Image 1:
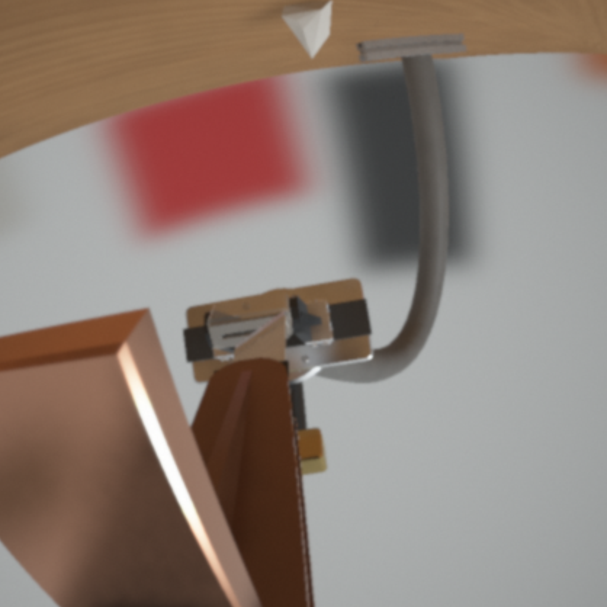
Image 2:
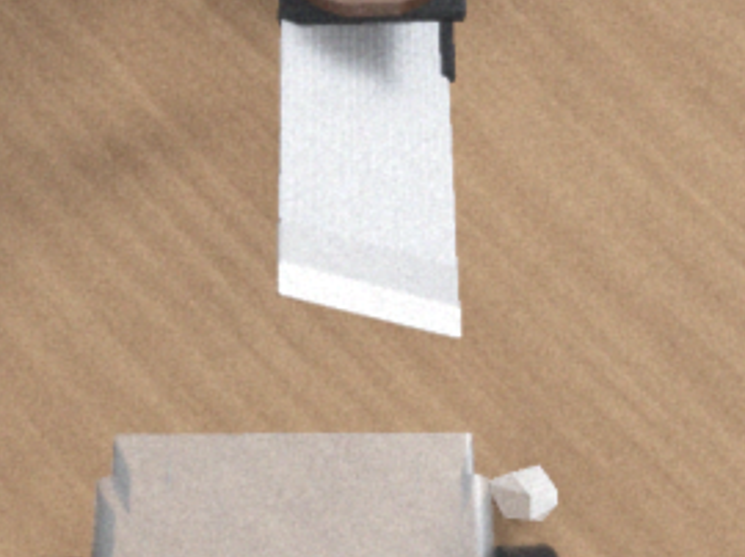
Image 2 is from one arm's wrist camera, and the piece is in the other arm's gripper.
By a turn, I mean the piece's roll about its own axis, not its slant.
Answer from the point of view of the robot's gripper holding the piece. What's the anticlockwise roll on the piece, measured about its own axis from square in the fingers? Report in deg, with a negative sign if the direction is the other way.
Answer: 28
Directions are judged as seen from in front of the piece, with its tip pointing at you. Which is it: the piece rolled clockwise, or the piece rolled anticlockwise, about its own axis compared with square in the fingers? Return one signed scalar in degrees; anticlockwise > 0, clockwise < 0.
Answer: -28
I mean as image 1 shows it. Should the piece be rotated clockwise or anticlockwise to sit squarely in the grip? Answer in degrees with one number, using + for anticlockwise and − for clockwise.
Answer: -28
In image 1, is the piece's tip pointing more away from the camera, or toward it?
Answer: Away
